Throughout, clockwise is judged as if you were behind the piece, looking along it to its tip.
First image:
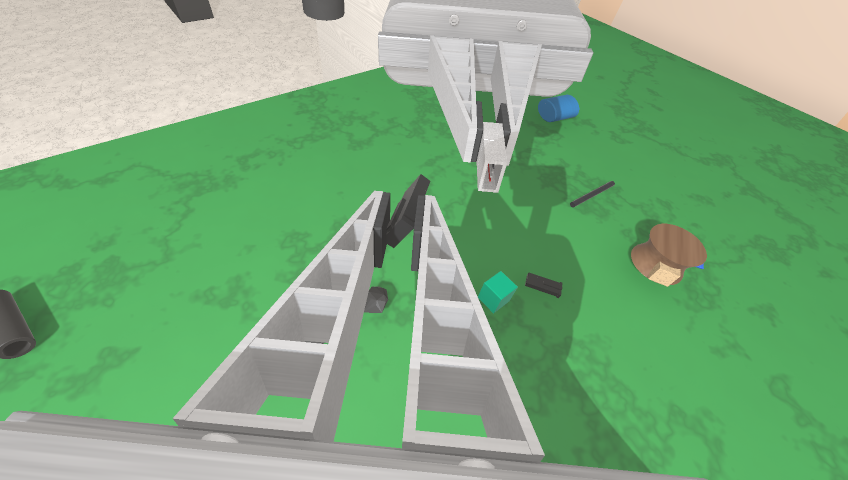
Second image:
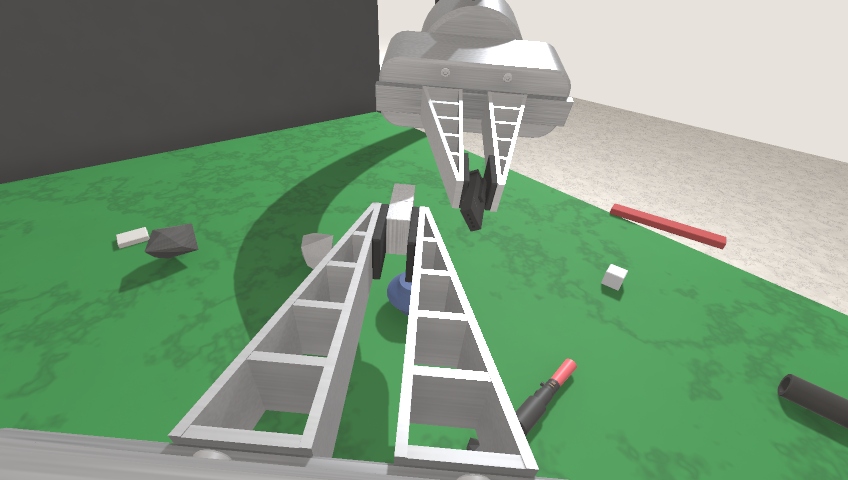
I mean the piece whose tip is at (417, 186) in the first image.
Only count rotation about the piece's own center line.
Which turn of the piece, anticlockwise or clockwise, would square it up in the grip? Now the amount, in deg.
Anticlockwise, 31°
